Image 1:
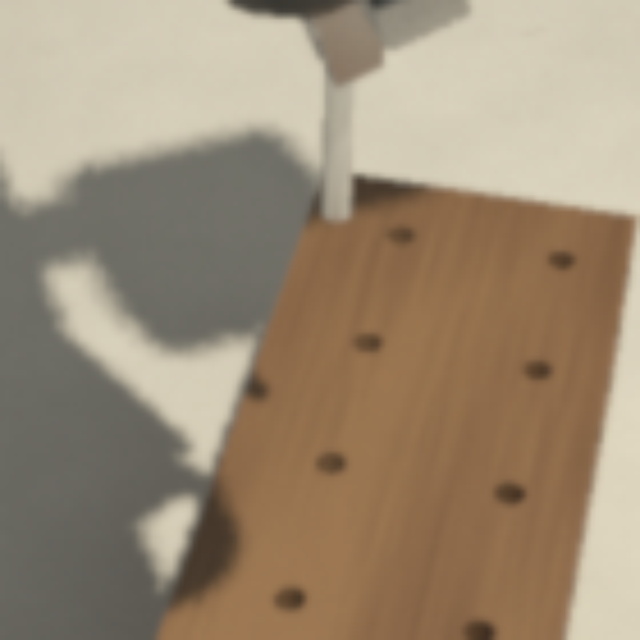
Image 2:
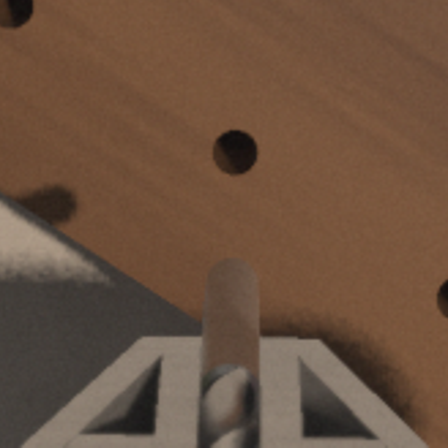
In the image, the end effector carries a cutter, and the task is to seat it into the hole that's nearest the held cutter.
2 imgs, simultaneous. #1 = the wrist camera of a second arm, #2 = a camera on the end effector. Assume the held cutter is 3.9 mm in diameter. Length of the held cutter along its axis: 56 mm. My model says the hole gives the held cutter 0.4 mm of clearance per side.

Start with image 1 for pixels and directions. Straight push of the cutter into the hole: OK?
Yes. It's lined up and straight, so push it straight in.
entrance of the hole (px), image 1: (330, 462)
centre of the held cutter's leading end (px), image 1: (336, 214)
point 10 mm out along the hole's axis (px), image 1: (331, 417)
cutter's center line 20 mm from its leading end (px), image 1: (338, 96)
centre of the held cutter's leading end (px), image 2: (232, 282)
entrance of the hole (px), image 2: (234, 152)
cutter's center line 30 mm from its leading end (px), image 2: (228, 429)
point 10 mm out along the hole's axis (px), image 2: (234, 172)
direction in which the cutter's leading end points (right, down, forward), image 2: [-0.01, 0.02, 1.00]
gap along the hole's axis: 50 mm
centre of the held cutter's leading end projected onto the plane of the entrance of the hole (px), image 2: (235, 152)
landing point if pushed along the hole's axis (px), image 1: (331, 463)
